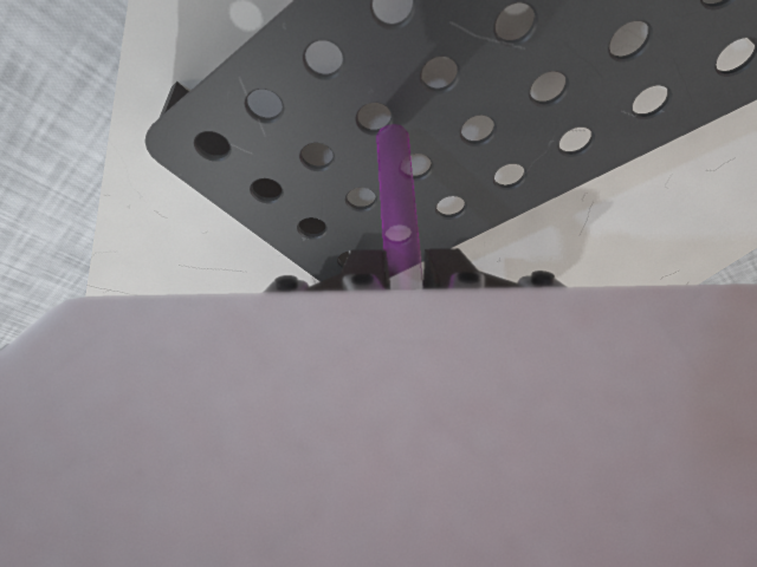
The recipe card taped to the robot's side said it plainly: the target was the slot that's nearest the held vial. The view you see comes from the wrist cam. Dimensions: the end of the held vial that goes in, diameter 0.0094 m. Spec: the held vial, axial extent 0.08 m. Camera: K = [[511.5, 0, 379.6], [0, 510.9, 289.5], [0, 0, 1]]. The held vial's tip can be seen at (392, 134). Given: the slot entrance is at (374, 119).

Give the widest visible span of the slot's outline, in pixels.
34 px

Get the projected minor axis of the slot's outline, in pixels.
30 px

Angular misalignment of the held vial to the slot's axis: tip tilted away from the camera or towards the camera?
Towards

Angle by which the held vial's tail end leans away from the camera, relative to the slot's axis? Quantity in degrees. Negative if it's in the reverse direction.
11

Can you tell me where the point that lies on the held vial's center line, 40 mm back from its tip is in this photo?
(401, 251)

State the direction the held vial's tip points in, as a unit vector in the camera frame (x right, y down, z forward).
[-0.05, -0.89, 0.45]

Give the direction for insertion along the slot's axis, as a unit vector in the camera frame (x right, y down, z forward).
[-0.03, -0.79, 0.62]

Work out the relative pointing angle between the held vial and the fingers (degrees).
38°

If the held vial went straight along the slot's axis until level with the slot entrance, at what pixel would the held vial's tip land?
(391, 123)

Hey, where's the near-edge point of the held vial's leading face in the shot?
(392, 124)

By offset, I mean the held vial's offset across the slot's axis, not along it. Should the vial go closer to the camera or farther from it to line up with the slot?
Closer

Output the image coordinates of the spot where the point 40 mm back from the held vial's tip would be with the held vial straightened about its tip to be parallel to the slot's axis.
(400, 232)

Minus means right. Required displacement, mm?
5 mm

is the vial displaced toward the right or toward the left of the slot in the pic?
toward the right

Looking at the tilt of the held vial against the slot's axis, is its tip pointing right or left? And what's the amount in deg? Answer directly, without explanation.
0°

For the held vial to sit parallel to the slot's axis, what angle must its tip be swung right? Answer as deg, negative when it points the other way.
0

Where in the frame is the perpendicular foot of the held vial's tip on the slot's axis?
(375, 130)

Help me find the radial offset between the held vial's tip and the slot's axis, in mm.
5 mm
